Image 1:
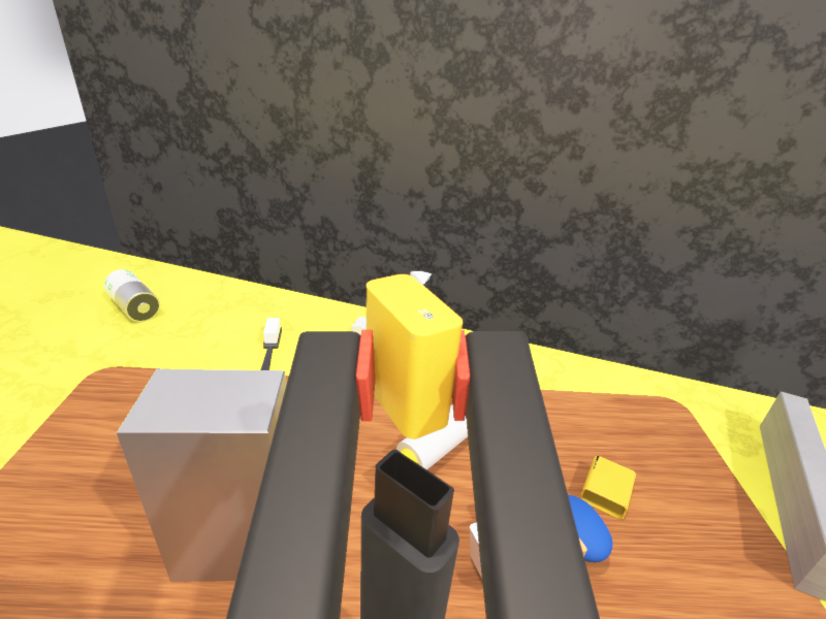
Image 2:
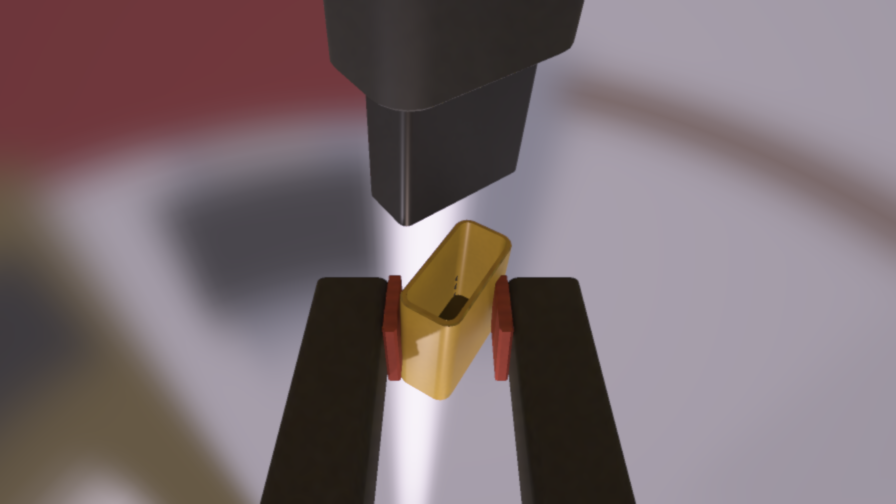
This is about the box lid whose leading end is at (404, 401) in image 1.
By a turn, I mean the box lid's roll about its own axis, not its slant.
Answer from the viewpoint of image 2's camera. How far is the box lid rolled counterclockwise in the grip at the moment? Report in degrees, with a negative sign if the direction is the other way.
-30
